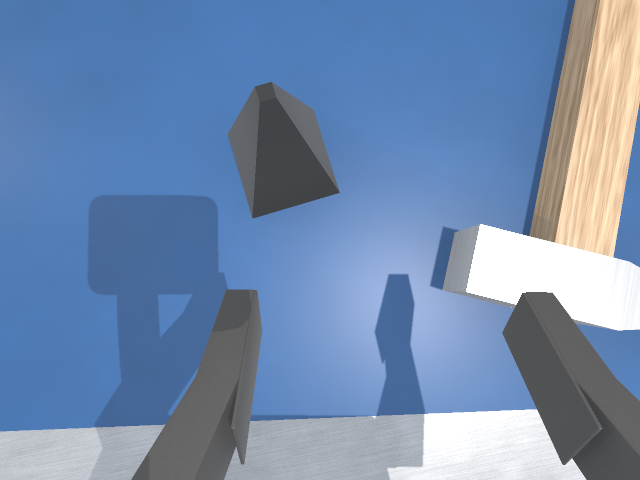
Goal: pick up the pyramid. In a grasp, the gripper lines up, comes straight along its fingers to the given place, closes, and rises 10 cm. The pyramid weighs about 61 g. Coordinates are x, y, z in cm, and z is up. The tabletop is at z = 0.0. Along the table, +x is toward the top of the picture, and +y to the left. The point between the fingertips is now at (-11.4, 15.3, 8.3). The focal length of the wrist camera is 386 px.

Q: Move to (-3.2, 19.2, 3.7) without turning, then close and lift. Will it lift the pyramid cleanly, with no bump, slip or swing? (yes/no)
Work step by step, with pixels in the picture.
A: Open fingertips: (187, 114) and (360, 117)
Their height above the table: 3.7 cm
Way in: clear.
The fingers overlap it by 3.3 cm from their tips.
Width at the pads: 3.3 cm
Once gripped, the pads press on it about 20° from head-on.
Weight: about 61 g
Center of mass: (280, 149)
The pads can hold that.
Answer: yes
